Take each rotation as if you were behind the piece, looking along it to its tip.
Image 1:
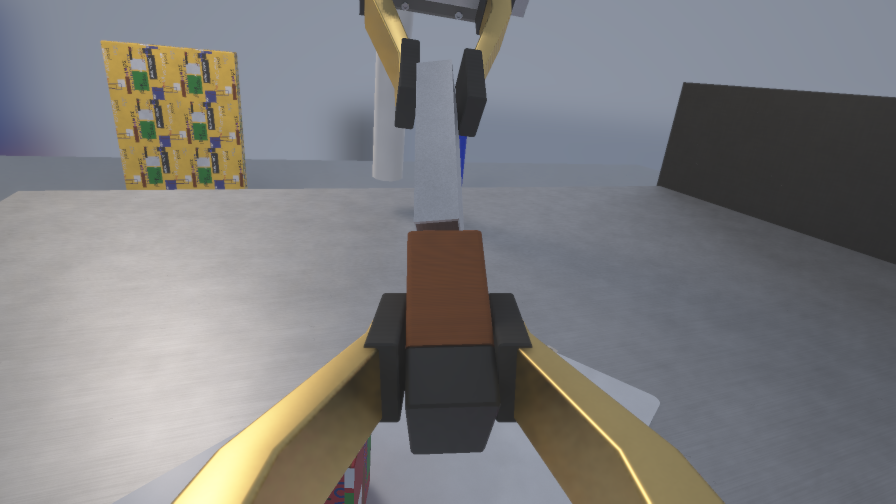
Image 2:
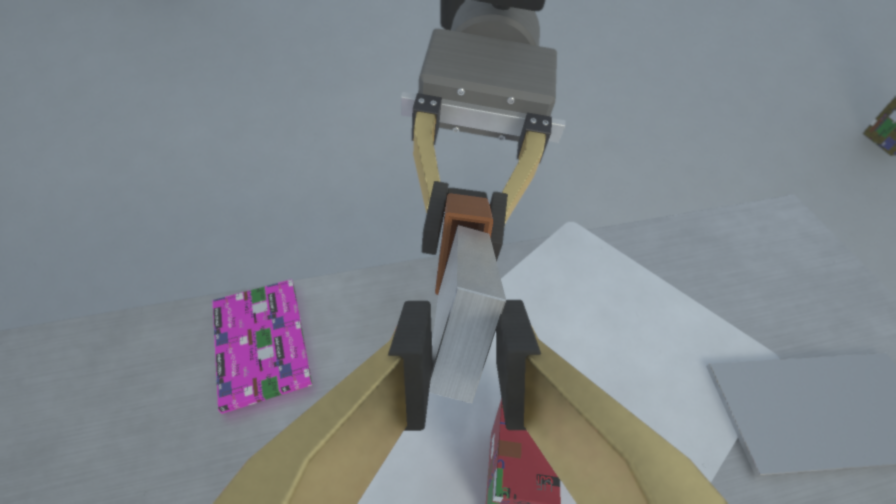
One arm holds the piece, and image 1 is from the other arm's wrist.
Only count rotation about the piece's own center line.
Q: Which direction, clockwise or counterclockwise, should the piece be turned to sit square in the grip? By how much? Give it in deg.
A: counterclockwise, 17 deg
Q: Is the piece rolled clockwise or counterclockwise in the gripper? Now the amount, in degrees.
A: clockwise, 17 deg
